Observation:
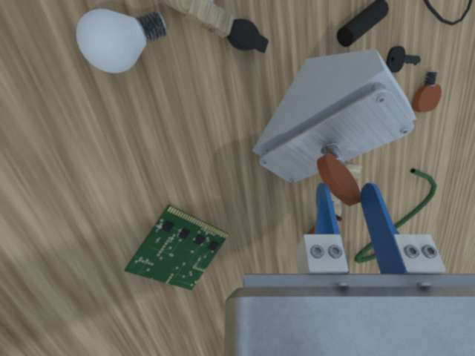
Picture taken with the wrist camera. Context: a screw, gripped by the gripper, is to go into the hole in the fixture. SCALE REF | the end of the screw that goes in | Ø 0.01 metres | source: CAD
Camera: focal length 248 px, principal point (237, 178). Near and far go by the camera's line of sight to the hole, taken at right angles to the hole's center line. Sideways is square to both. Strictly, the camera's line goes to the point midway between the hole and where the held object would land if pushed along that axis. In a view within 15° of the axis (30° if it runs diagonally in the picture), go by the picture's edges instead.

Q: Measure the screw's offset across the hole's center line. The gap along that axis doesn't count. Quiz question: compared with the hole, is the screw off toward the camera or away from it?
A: Toward it
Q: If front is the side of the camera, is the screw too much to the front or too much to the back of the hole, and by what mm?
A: Too much to the front, 3.4 mm.
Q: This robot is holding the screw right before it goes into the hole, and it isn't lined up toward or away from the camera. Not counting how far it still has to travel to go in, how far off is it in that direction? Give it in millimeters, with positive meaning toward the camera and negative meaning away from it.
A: +3.4 mm
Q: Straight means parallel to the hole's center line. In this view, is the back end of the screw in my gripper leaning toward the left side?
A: No
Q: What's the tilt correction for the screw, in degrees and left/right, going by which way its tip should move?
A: 4° right
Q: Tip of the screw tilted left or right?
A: Left
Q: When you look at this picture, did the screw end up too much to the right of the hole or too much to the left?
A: right
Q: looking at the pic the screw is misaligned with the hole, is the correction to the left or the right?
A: to the left
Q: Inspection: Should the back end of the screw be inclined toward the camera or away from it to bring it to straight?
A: The back end should be inclined 5° away from the camera.
